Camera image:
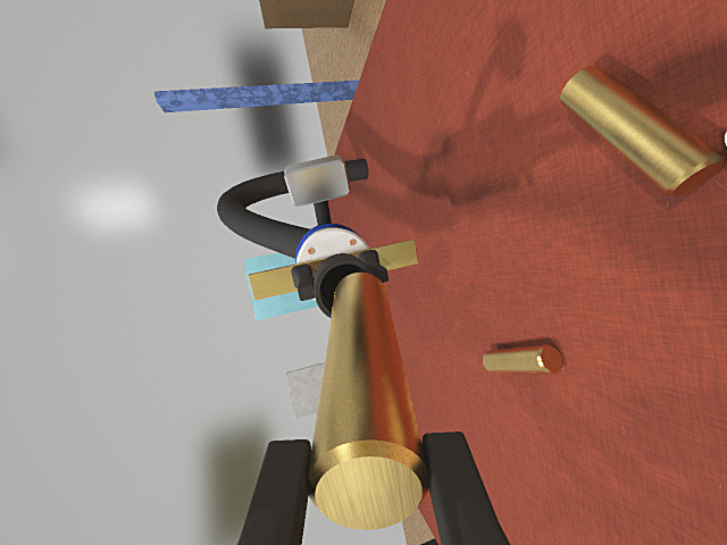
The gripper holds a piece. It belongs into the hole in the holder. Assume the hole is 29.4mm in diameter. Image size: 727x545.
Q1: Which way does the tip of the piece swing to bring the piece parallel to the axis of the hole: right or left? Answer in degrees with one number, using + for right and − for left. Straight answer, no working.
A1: -7

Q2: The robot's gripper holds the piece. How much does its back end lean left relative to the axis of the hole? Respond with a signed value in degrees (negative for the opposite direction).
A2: 7

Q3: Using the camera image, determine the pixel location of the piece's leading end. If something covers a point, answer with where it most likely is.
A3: (360, 295)

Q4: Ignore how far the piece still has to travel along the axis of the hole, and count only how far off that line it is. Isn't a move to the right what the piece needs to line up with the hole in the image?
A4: No

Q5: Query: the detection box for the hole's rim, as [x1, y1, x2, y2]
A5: [319, 264, 373, 316]

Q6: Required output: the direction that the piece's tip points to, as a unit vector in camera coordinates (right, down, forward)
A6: [-0.03, -0.35, 0.94]

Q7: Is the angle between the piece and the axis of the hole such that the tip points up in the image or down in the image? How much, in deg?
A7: 11° up

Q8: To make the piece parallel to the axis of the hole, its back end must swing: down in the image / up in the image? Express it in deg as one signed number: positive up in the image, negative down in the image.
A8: 11

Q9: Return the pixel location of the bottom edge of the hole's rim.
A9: (347, 317)

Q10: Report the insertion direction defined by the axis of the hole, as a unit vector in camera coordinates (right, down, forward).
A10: [-0.16, -0.16, 0.97]

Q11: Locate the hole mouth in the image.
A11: (347, 290)

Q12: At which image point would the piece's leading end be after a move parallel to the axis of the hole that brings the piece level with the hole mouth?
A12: (357, 289)

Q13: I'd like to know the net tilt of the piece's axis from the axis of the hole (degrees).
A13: 13
